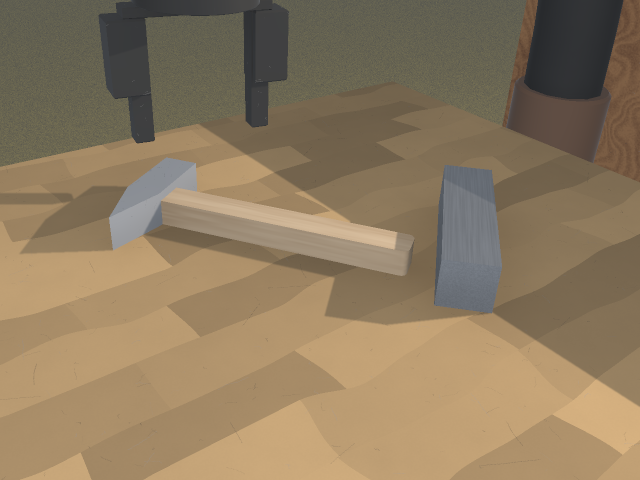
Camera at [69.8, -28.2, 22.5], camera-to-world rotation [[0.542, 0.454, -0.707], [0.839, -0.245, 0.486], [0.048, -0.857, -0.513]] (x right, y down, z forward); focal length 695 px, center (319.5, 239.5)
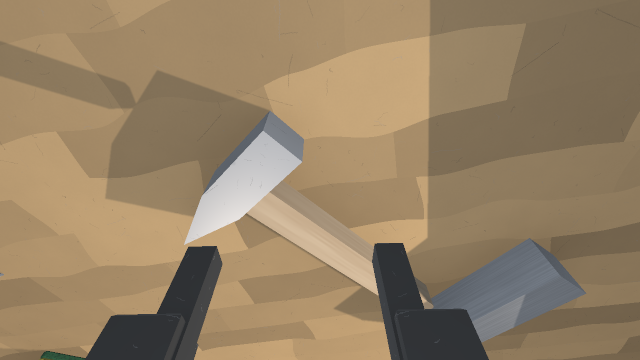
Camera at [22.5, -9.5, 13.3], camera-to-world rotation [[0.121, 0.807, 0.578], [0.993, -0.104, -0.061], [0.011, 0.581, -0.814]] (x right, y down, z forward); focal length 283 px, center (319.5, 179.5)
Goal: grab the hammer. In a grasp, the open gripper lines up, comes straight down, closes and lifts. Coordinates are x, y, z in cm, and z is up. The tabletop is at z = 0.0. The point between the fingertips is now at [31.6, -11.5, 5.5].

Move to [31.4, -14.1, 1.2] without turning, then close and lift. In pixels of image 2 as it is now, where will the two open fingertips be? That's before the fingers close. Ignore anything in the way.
[193, 192] and [310, 190]

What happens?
It's held firmly, and lifts cleanly.

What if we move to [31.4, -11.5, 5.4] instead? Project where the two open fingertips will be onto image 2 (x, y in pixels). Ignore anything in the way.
[220, 248] and [372, 245]

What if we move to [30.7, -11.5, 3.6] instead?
[225, 207] and [365, 204]
